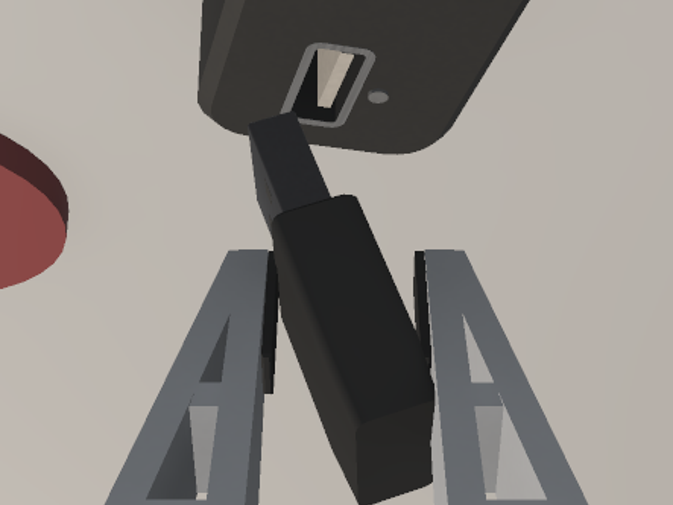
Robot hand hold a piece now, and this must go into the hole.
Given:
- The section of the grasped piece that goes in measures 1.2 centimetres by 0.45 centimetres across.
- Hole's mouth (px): x=326, y=86
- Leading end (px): x=274, y=156
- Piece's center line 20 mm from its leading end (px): x=345, y=328
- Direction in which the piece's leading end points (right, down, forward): [-0.33, -0.80, 0.51]
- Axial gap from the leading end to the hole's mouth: 9 mm
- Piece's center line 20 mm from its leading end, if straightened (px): x=269, y=353

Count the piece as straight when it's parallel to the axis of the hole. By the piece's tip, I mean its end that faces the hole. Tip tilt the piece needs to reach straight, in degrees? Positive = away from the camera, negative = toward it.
-8°

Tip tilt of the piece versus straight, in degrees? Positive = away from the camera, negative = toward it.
+8°

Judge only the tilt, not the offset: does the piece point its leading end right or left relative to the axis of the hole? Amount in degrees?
19 degrees left

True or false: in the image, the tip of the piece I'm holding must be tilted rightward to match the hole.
True

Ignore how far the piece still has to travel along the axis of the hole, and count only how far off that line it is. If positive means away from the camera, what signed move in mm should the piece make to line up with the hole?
+2 mm

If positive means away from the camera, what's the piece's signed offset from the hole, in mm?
-2 mm

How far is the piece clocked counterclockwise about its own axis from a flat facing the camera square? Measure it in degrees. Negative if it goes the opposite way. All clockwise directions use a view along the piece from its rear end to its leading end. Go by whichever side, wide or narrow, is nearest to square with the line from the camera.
-10

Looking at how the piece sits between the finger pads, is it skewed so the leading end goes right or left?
Left

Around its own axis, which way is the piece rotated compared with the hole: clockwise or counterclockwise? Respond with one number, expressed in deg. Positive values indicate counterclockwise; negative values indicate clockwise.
14
